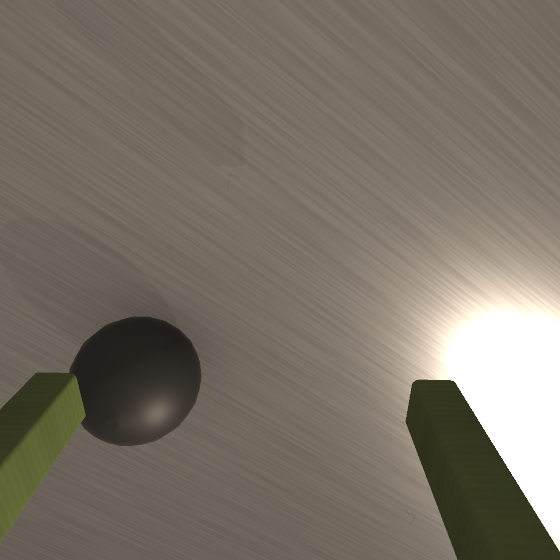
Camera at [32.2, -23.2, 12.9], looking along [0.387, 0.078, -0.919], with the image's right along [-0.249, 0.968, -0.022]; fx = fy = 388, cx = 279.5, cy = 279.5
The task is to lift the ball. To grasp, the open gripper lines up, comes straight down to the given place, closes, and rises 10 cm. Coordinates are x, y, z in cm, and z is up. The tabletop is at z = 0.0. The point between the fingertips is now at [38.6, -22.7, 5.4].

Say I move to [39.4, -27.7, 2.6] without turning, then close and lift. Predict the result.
A finger catches its edge, and pushes it aside.
